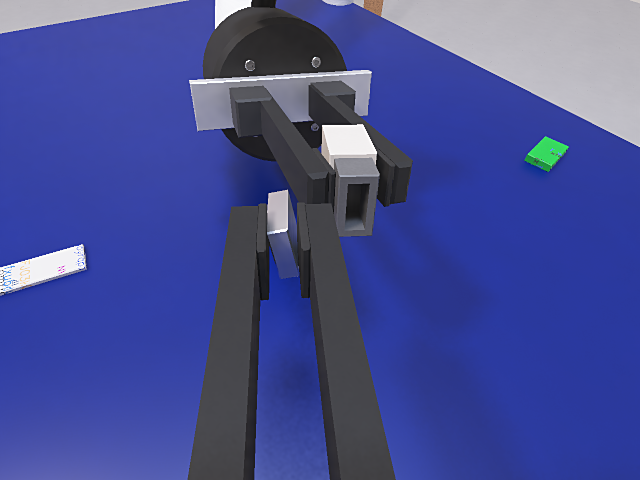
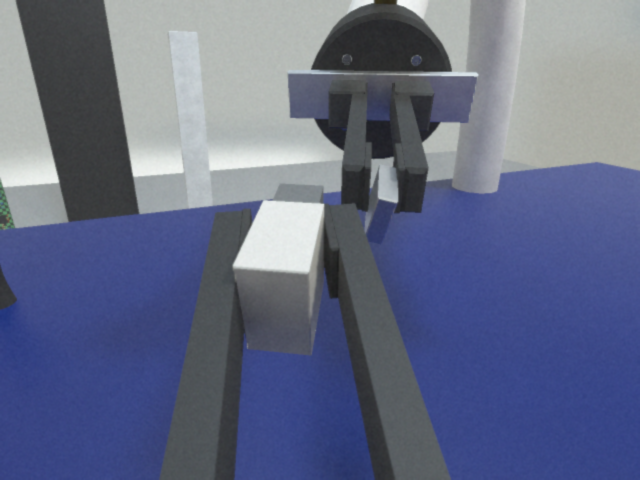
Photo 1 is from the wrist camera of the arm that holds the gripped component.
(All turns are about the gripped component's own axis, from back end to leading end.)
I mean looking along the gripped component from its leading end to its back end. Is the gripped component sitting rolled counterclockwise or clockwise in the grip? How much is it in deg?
clockwise, 11°
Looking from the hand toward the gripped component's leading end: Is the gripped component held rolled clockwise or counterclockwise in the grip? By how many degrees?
counterclockwise, 11°
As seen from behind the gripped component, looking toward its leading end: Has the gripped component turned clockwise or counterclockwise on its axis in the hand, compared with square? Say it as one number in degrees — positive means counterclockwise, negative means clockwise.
+11
